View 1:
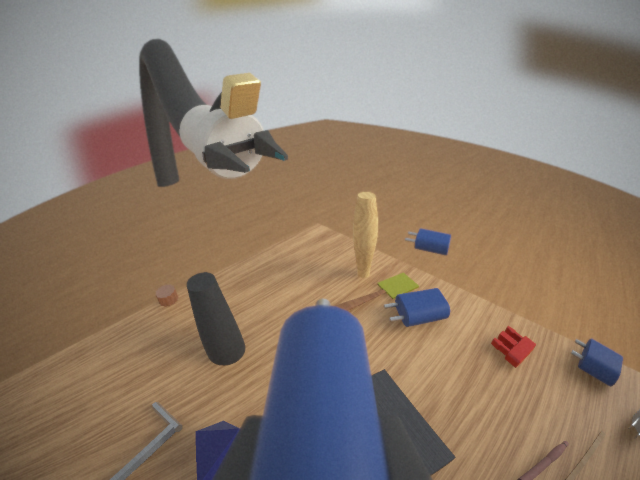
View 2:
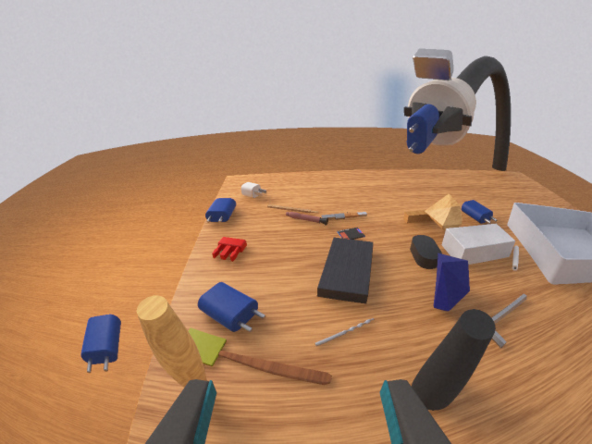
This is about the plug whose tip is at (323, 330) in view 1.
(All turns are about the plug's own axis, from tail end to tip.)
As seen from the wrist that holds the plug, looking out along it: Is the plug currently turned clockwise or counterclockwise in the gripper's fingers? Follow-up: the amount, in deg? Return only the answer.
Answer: 1.9 degrees counterclockwise
